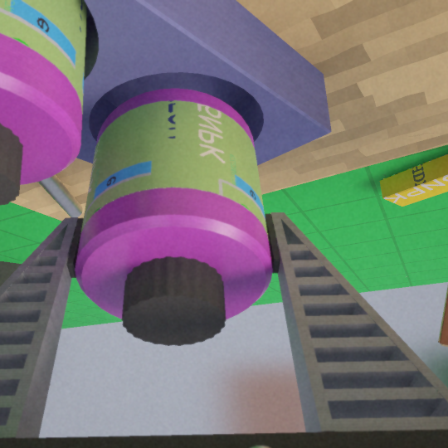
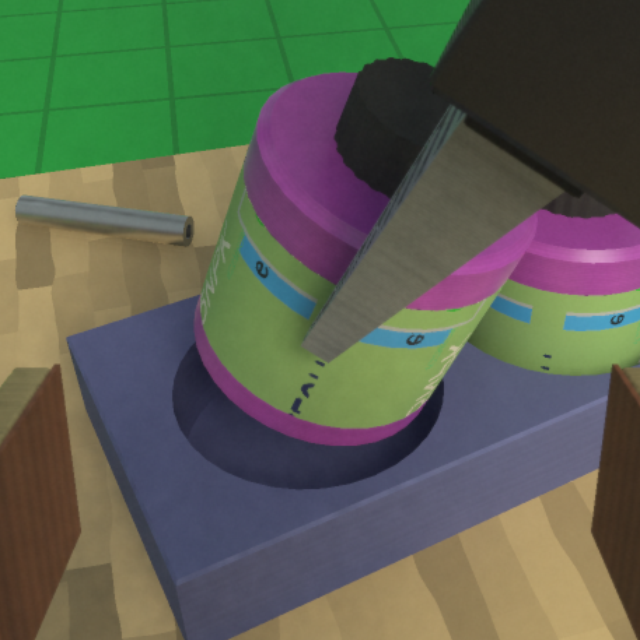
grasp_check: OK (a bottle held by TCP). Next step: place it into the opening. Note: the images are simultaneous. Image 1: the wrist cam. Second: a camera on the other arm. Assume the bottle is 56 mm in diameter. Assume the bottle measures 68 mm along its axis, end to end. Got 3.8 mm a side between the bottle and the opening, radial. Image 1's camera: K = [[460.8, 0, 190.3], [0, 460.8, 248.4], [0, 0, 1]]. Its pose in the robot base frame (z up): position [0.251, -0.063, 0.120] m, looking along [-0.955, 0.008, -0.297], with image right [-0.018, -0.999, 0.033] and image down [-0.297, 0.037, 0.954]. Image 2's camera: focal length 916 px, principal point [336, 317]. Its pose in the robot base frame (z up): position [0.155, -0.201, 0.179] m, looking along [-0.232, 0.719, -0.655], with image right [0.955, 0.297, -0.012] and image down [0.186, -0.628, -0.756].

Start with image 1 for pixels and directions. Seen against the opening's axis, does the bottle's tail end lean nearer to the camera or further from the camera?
Nearer
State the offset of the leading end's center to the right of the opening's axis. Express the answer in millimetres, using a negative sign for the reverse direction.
-1
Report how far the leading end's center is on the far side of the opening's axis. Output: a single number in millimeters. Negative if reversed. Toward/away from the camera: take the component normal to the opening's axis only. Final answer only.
-1
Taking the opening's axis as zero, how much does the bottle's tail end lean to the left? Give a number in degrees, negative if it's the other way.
1.3
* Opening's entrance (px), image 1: [176, 129]
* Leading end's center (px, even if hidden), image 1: [175, 154]
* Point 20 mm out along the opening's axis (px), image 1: [178, 178]
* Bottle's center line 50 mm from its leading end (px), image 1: [174, 268]
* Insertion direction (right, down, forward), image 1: [-0.03, -0.95, 0.30]
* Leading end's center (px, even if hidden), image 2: [313, 347]
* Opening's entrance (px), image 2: [308, 381]
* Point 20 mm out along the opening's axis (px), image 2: [305, 317]
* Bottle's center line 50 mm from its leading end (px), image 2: [393, 182]
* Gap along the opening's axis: 11 mm
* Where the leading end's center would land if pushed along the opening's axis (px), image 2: [314, 381]
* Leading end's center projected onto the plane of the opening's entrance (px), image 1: [175, 127]
